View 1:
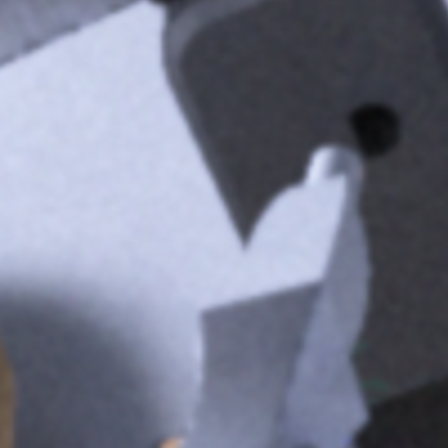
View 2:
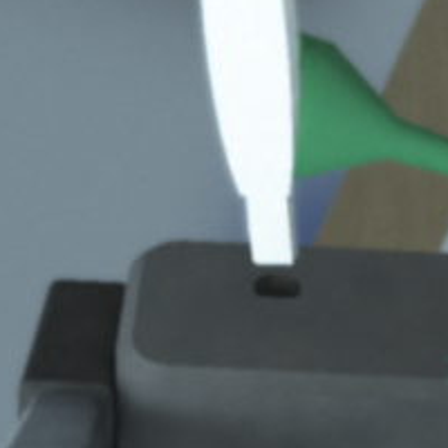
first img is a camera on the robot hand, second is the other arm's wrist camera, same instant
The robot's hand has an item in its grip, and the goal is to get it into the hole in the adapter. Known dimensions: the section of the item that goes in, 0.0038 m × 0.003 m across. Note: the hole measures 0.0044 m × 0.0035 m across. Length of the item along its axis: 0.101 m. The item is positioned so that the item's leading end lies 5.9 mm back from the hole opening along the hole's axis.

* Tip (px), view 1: [336, 171]
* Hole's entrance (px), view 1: [372, 130]
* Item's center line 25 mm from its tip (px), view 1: [303, 287]
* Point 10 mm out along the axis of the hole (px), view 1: [379, 181]
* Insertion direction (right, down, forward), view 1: [0.02, -0.36, 0.93]
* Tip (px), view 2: [275, 255]
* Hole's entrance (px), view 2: [277, 288]
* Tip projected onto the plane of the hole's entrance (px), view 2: [272, 308]
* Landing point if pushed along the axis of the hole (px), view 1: [333, 141]

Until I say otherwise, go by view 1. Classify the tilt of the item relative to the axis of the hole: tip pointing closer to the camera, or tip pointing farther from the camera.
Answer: Farther

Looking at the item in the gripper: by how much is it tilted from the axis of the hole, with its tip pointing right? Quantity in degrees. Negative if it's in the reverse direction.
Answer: 7

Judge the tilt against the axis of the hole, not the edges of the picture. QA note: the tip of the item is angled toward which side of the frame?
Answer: Right

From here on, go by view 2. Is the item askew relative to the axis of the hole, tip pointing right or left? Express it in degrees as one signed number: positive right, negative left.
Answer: 6

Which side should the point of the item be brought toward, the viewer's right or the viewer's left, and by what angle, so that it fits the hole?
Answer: The viewer's left, 6°
